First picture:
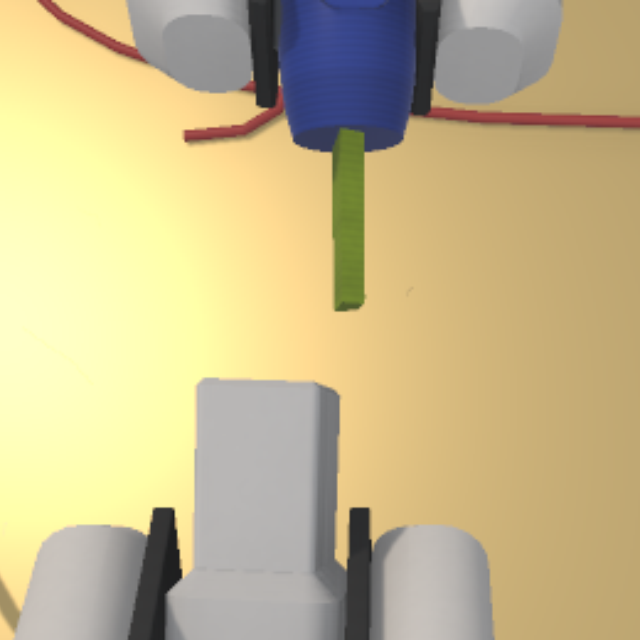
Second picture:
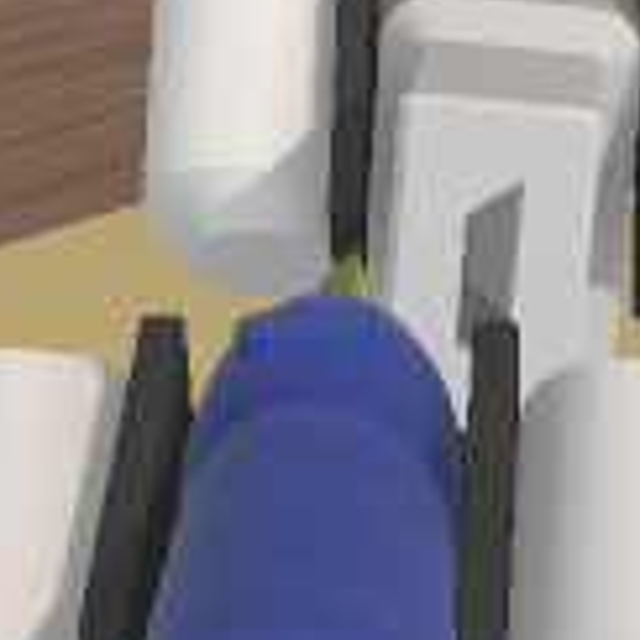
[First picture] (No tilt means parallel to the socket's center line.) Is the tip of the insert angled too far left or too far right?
Too far right

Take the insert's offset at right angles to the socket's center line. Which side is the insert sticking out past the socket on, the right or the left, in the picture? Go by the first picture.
right

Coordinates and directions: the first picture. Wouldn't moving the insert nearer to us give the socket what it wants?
Yes

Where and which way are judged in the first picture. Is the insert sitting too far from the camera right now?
Yes
